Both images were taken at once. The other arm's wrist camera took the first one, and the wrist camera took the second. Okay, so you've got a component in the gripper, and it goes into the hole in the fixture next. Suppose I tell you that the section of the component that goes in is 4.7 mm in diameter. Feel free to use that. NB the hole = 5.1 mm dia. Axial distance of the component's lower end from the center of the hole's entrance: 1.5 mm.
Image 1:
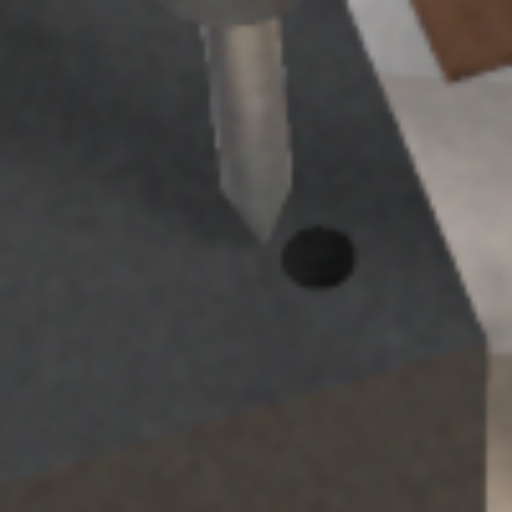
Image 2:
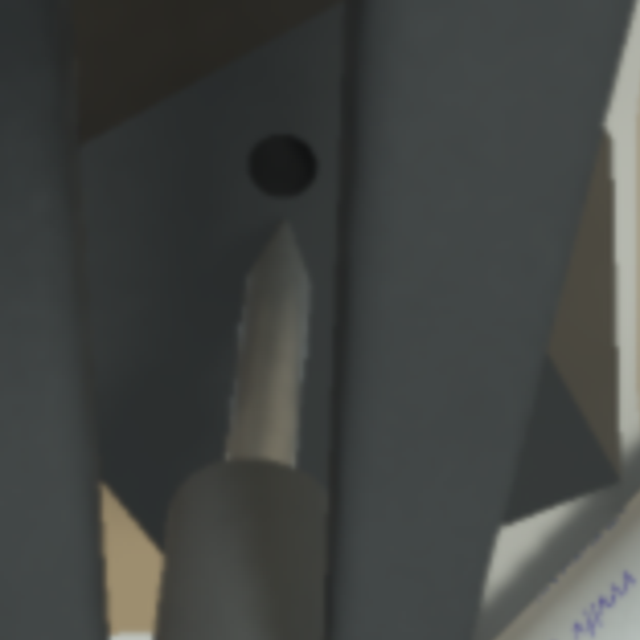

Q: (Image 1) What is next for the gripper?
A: Move the component 3.7 mm to the right and 0.8 mm toward the viewer. Then slide it straight in.
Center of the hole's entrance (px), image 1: (318,257)
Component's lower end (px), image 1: (262,239)
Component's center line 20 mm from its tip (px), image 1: (244,60)
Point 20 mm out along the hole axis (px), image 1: (310,82)
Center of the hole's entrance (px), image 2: (282,166)
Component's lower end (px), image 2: (284,224)
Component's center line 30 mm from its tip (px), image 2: (255,513)
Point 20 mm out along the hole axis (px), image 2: (263,346)
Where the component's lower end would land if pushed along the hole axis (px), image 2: (285,212)
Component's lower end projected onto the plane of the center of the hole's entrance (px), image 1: (263,251)
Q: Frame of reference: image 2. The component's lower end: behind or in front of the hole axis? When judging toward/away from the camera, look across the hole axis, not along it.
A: Behind
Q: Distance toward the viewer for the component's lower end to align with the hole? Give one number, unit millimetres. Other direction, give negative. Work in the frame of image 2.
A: 3.7
